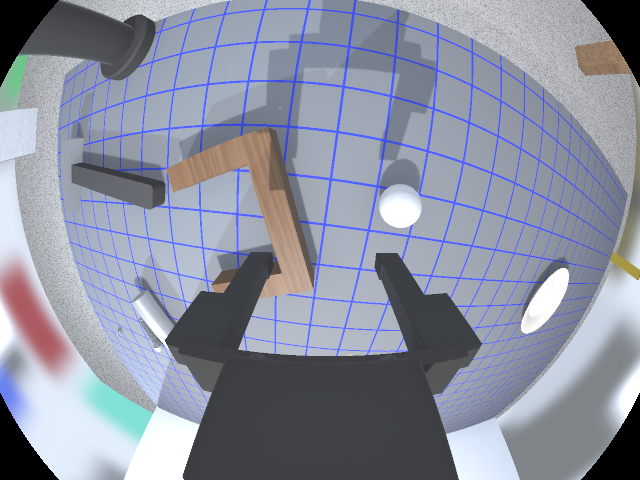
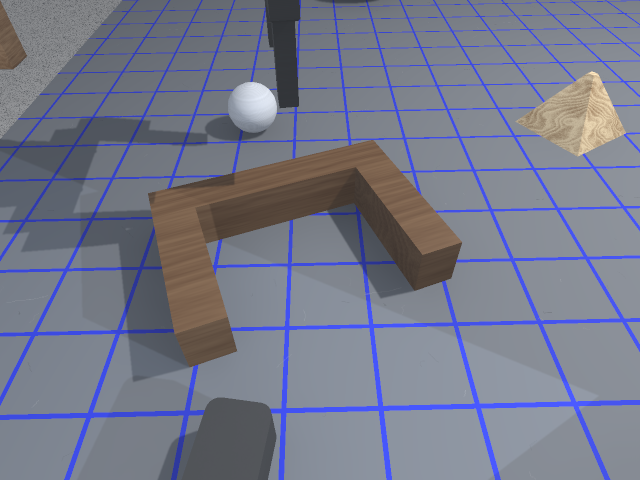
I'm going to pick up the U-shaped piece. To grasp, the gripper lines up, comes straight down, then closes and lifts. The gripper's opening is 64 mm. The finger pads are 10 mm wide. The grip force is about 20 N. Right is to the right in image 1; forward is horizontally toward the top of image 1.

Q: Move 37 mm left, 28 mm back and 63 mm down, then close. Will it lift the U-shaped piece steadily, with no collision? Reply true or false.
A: true

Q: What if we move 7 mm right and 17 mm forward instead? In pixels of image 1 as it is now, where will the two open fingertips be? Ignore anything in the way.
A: (281, 233) and (388, 234)

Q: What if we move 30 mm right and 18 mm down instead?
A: (321, 248) and (409, 248)
